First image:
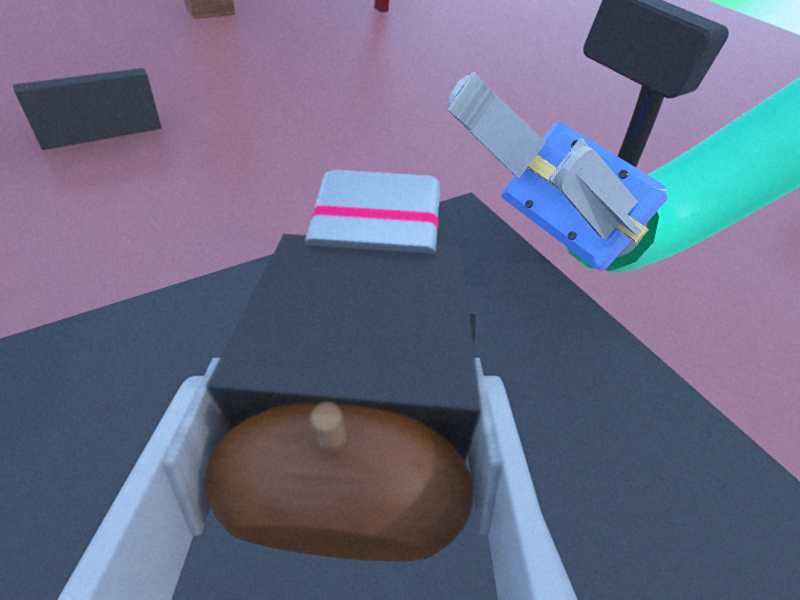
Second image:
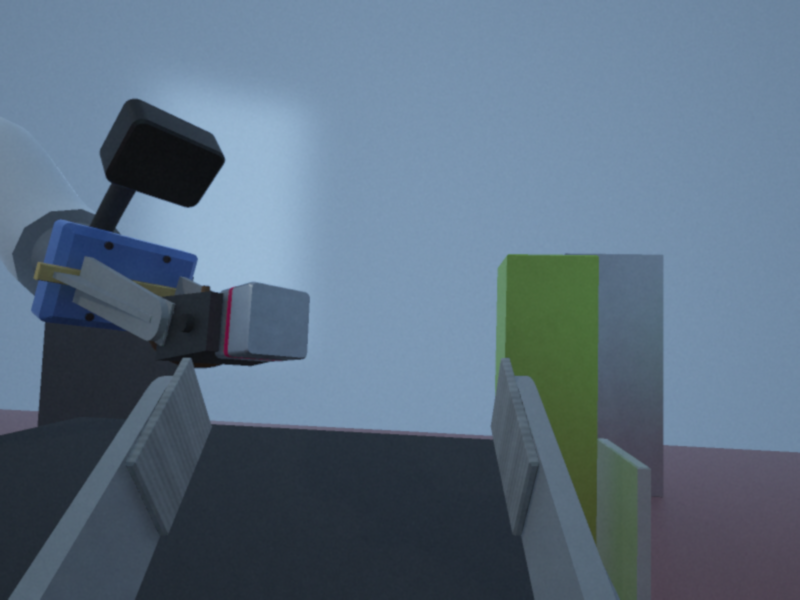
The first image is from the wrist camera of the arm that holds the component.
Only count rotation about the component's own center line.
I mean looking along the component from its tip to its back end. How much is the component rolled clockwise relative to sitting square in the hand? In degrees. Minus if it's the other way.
0
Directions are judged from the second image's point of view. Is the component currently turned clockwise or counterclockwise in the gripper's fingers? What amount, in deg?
0°
